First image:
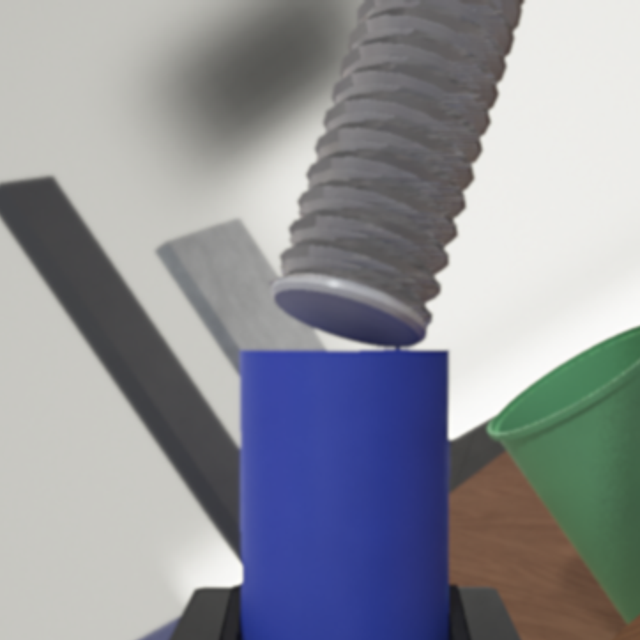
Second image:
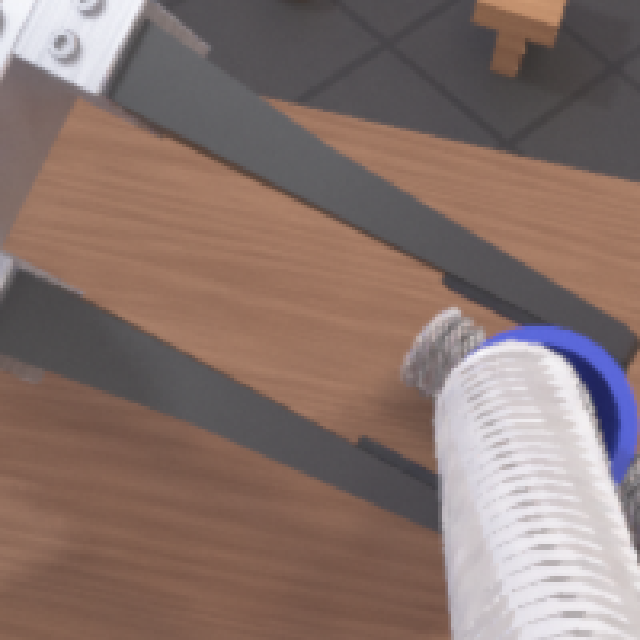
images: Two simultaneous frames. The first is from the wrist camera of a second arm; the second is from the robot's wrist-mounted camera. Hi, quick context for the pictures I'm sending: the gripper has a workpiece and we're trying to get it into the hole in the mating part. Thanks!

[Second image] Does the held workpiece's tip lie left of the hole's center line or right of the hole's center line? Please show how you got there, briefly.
Tip at (512, 413), hole at (538, 425)
Gap along the axis ≈ 3.4 mm
Pushed straight in, it lands at (513, 414)
Its miss has a component of 25.6 px left
Scale that way ≈ 7.78 px/mm
Offset = 25.6 / 7.78 = 3.3 mm
=> left
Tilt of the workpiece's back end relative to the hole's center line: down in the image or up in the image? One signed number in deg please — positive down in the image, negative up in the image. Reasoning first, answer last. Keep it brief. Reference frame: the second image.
Tip at (512, 413)
50 mm back along its center line: (543, 578)
If it were straight, that would be at (503, 397)
The difference has a component of 181.4 px down in the image
At about 9.96 px/mm, that's 181.4 / 9.96 = 18.2 mm
Its back end leans asin(18.2 / 50) = 21° that way, so its tip points up in the image
=> 21
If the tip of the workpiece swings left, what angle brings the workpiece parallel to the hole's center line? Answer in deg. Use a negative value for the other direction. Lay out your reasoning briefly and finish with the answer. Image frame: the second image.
Tip at (512, 413)
50 mm back along its center line: (543, 578)
If it were straight, that would be at (503, 397)
The difference has a component of 39.6 px right
At about 9.96 px/mm, that's 39.6 / 9.96 = 4.0 mm
Its back end leans asin(4.0 / 50) = 5° that way, so its tip points left
=> -5
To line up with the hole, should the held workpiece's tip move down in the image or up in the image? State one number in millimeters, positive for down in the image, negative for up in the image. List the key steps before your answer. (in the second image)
Tip at (512, 413), hole at (538, 425)
Gap along the axis ≈ 3.4 mm
Pushed straight in, it lands at (513, 414)
Its miss has a component of 11.2 px up in the image
Scale that way ≈ 7.81 px/mm
Offset = 11.2 / 7.81 = 1.4 mm
=> 1.4
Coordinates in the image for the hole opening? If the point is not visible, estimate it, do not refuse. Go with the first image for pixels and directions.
(344, 349)
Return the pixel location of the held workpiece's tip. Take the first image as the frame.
(346, 320)
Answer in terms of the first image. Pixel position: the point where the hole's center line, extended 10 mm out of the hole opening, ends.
(344, 266)
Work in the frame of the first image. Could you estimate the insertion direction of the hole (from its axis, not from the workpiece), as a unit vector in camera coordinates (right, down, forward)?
[0.00, 1.00, 0.07]
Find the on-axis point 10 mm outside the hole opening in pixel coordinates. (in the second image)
(538, 423)
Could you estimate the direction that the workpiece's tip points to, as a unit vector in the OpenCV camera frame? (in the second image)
[-0.10, -0.42, 0.90]
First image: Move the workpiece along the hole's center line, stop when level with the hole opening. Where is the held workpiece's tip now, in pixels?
(346, 349)
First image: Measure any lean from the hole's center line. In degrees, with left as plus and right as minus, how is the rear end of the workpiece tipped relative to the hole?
-17°
